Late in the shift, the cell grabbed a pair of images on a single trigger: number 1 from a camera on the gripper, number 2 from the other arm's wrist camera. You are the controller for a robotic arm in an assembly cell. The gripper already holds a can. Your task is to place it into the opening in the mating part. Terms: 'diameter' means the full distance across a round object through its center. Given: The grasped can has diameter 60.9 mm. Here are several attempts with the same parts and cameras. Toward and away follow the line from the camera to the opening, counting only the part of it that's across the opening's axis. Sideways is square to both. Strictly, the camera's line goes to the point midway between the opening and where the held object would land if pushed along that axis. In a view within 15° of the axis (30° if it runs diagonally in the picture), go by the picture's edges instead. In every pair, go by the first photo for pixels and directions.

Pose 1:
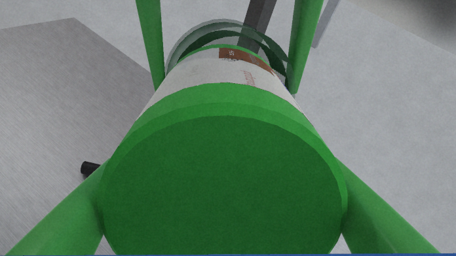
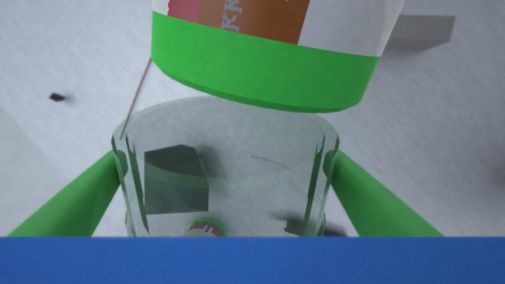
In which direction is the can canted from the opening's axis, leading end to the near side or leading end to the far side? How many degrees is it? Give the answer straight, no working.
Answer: 5° to the far side

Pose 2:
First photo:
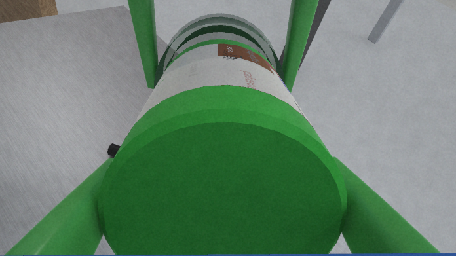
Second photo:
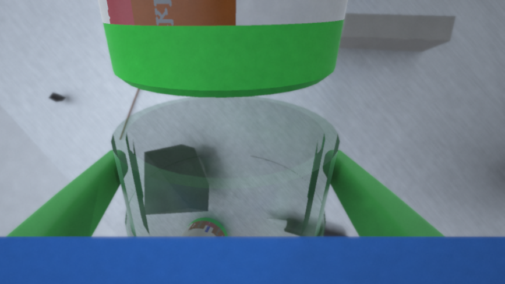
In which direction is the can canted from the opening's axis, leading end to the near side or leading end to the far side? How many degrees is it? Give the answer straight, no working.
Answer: 0°

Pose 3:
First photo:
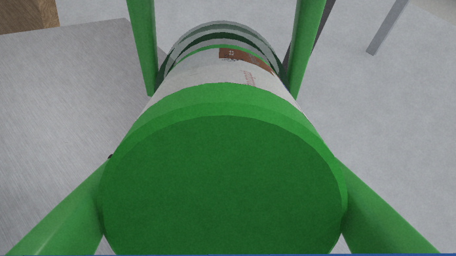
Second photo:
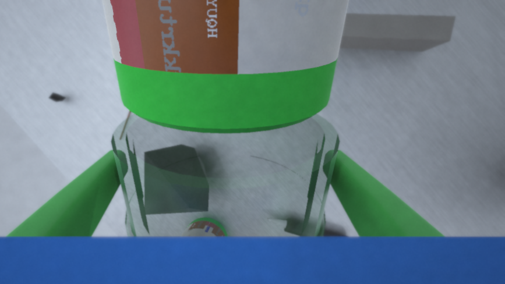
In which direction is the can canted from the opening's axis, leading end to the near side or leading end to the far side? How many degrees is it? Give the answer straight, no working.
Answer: 0°

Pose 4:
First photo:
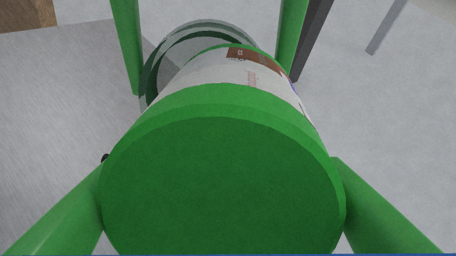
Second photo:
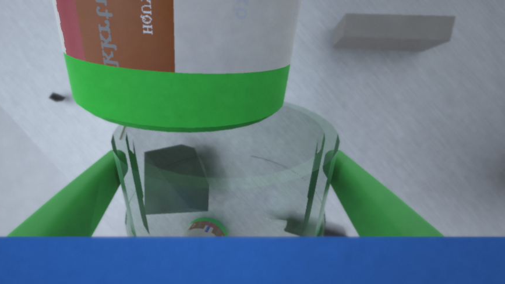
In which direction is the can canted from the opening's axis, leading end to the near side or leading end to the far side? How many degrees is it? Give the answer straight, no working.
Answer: 0°

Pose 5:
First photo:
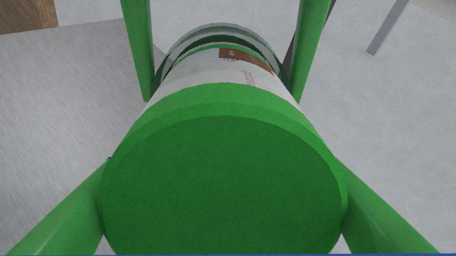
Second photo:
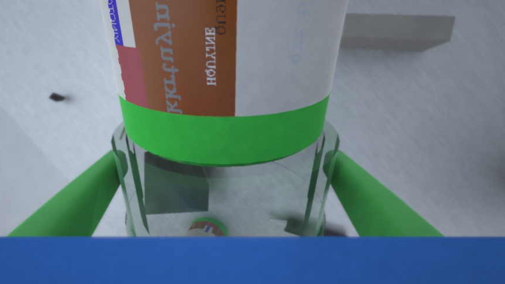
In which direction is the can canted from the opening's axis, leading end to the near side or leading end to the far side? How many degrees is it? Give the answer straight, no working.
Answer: 0°

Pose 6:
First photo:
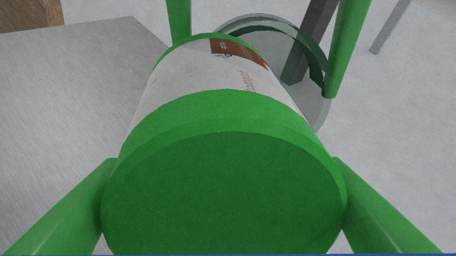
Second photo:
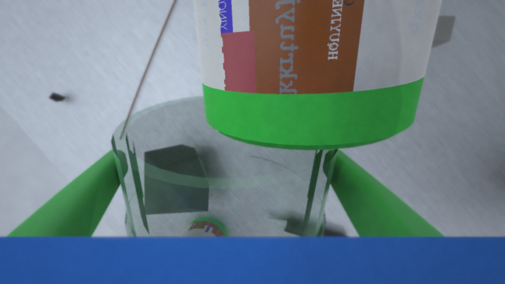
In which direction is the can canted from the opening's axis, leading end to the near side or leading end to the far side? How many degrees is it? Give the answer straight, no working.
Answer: 5° to the near side
